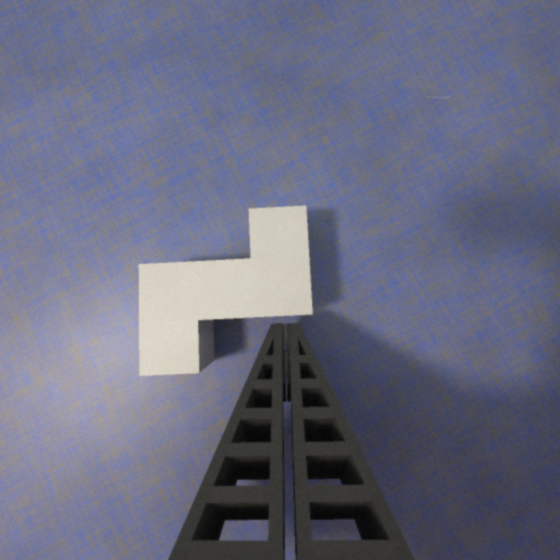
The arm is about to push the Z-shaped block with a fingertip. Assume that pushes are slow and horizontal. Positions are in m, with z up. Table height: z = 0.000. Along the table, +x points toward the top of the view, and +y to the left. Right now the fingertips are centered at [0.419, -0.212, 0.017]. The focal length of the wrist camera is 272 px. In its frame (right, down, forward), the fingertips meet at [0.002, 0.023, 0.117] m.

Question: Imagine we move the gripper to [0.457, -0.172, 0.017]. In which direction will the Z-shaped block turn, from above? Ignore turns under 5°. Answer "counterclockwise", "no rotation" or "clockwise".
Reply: counterclockwise

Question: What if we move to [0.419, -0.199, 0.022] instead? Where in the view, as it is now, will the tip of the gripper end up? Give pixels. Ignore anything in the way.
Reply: [253, 334]

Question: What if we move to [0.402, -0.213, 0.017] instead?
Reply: [288, 374]

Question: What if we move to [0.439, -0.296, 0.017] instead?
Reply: [479, 287]
